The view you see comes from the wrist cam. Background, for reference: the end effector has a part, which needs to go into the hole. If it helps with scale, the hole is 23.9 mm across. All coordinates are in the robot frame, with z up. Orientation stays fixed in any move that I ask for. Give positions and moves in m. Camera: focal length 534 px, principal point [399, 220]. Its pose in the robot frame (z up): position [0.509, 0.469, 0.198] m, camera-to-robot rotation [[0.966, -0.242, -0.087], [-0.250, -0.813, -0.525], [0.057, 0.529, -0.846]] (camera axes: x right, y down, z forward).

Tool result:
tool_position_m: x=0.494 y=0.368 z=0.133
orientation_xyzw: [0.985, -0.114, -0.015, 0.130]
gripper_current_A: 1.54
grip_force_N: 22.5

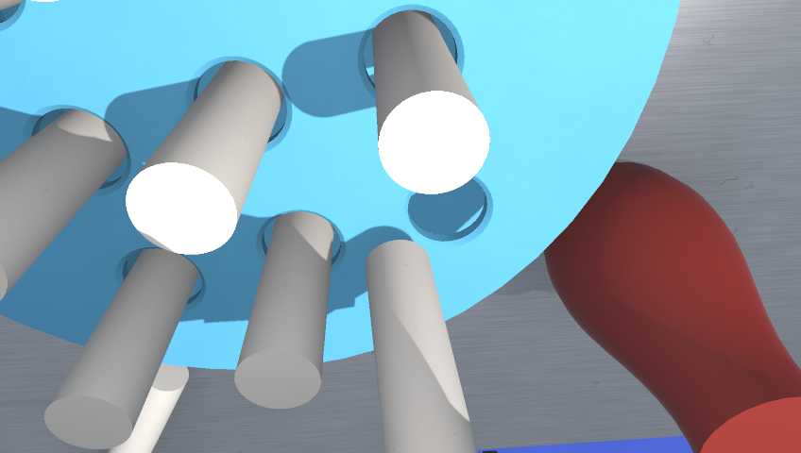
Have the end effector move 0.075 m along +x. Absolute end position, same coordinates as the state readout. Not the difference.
x=0.569 y=0.368 z=0.133
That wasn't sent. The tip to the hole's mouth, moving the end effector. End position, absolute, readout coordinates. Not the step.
x=0.512 y=0.376 z=0.124
